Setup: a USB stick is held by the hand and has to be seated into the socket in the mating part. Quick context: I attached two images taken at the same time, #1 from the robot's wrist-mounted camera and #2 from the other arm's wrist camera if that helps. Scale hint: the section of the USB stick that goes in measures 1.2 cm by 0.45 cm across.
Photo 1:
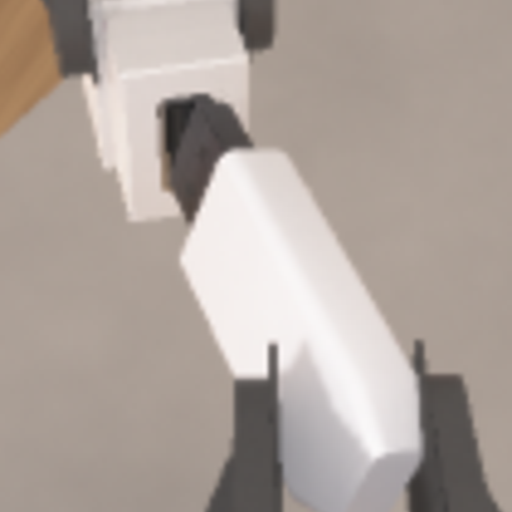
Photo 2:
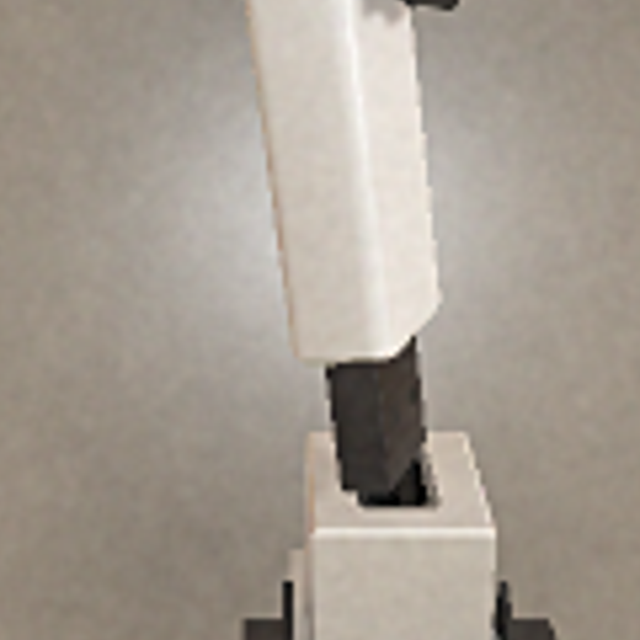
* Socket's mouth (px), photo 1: (187, 144)
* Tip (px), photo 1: (197, 141)
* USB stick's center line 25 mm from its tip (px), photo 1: (274, 287)
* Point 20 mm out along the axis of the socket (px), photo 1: (222, 257)
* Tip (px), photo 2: (385, 467)
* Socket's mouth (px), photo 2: (394, 477)
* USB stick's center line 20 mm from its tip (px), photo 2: (358, 241)
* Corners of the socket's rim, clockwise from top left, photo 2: (361, 450), (417, 450), (430, 506), (369, 506)
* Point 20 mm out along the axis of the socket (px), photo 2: (401, 255)
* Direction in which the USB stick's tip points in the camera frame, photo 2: [0.14, 0.93, 0.34]
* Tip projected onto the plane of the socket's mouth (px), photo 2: (385, 483)
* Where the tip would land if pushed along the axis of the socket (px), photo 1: (194, 133)
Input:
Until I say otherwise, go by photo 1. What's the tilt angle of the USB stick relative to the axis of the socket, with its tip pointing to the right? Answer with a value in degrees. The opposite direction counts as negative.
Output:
-7
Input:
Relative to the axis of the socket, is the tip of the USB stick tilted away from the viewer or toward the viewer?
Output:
Toward
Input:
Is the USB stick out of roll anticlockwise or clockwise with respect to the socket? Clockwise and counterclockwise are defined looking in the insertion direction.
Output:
Clockwise
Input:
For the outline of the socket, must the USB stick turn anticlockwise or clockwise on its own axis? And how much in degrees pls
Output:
20 degrees anticlockwise
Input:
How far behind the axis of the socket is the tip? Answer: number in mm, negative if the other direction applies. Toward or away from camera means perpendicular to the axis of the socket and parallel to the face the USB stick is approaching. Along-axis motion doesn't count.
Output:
-1.3
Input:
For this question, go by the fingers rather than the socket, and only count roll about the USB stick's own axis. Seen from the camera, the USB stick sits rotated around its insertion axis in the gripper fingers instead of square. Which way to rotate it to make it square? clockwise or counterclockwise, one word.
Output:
counterclockwise
